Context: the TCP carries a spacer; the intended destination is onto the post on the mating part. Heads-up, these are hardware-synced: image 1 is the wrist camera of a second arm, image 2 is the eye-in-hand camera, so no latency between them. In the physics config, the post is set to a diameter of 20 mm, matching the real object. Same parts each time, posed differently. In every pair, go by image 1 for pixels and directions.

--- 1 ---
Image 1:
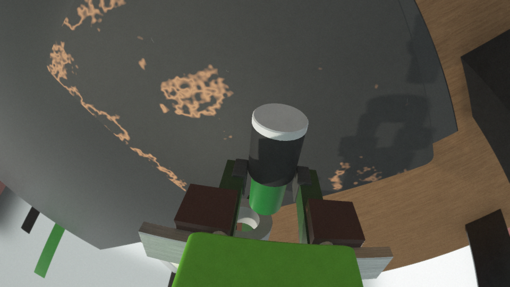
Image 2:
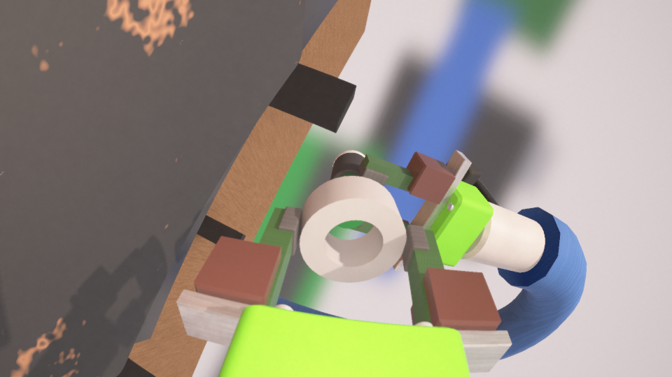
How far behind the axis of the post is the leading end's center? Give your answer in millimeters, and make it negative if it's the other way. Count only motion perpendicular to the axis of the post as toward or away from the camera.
+3

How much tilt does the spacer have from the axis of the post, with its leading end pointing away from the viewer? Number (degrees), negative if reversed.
+7

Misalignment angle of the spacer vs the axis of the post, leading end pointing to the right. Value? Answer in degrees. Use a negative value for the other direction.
+2

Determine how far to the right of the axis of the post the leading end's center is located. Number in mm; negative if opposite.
-13

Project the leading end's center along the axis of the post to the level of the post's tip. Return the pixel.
x=245, y=195

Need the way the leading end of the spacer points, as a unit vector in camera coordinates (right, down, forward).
[0.13, -0.85, -0.51]

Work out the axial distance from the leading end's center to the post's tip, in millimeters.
26 mm

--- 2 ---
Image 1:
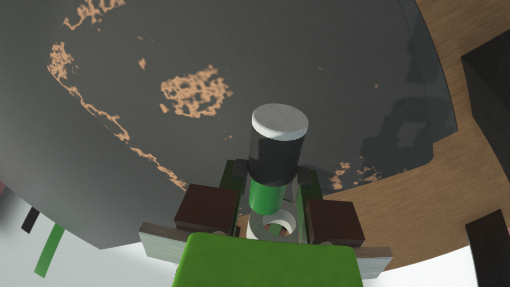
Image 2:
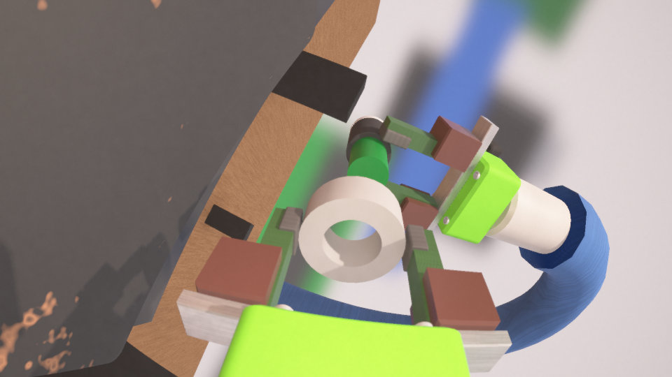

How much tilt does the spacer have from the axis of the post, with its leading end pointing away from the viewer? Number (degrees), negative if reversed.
+1

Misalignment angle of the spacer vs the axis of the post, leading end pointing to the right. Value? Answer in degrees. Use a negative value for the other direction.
+1

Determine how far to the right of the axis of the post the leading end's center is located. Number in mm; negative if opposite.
+12

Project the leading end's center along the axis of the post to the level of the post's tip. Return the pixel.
x=285, y=203

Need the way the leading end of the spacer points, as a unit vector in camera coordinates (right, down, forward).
[0.11, -0.79, -0.60]

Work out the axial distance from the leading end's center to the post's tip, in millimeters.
21 mm

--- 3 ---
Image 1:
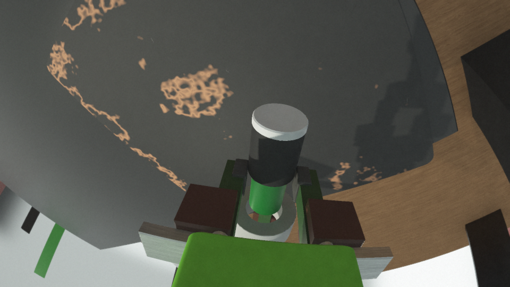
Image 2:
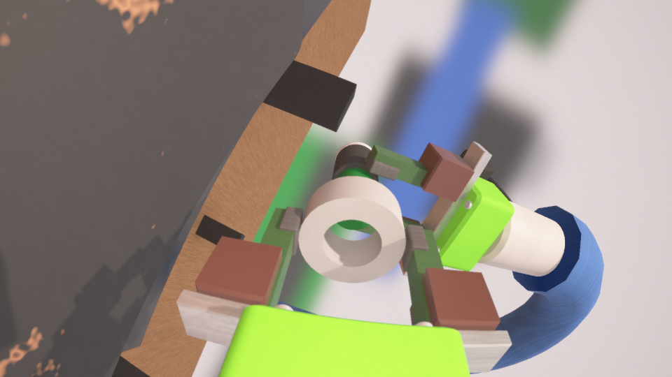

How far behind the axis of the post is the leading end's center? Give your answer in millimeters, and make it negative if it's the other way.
0

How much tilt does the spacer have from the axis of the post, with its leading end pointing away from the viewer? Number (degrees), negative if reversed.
0

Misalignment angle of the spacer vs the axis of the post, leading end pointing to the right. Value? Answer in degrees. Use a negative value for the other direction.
0

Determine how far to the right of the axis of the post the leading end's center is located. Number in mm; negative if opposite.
0

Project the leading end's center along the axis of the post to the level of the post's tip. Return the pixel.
x=265, y=202

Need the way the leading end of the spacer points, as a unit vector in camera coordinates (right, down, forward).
[0.09, -0.79, -0.61]

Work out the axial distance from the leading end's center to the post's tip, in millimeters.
6 mm
